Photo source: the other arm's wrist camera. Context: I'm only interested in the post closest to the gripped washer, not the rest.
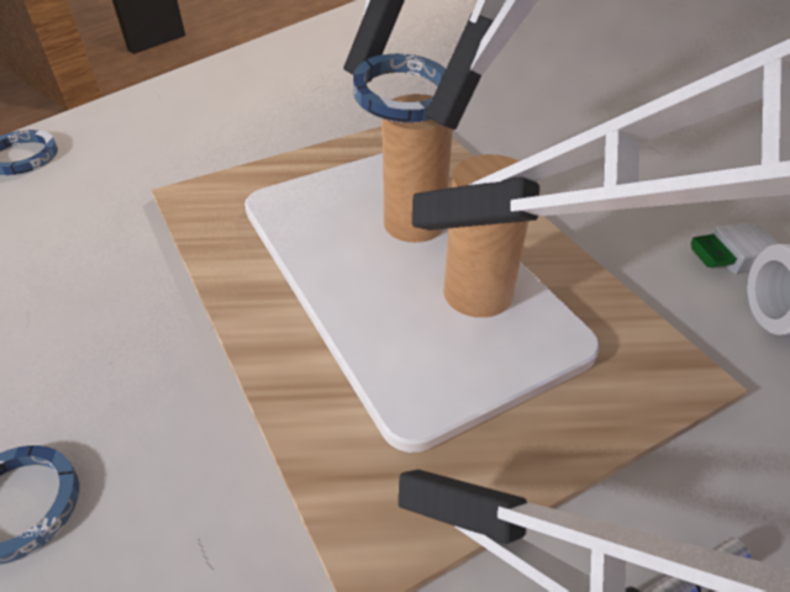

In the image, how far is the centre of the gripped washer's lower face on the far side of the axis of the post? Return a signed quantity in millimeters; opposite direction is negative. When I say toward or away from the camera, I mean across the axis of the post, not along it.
-4.6

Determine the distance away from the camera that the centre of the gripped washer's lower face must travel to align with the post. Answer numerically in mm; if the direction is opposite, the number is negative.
4.6

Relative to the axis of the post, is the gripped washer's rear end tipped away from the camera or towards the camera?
towards

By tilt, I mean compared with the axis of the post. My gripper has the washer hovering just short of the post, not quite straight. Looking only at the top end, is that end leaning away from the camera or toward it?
Toward the camera.

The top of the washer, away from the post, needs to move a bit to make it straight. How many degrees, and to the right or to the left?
3.8° to the left

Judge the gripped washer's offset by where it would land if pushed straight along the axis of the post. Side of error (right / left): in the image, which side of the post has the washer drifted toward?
Left
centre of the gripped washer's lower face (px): (403, 93)
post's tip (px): (418, 111)
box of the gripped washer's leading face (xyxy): [352, 67, 452, 123]
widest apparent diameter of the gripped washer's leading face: 100 px
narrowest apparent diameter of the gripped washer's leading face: 55 px
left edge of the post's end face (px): (382, 110)
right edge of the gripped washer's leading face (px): (452, 97)
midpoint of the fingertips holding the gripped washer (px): (396, 98)
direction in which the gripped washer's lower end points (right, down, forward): [-0.07, 0.63, 0.77]
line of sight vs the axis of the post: 61.7°
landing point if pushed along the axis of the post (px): (402, 118)
